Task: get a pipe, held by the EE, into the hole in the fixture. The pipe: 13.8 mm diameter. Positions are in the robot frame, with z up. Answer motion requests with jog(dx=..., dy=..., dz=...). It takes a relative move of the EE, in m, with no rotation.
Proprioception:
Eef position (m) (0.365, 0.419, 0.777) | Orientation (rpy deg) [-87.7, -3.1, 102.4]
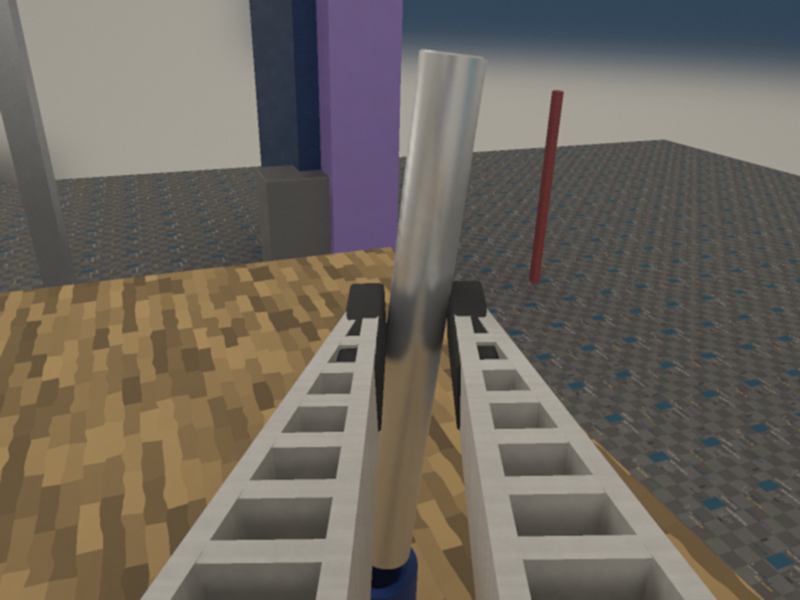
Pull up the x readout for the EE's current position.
0.365
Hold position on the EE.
jog(dx=0.000, dy=0.000, dz=0.000)
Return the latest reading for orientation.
[-87.7, -3.1, 102.4]
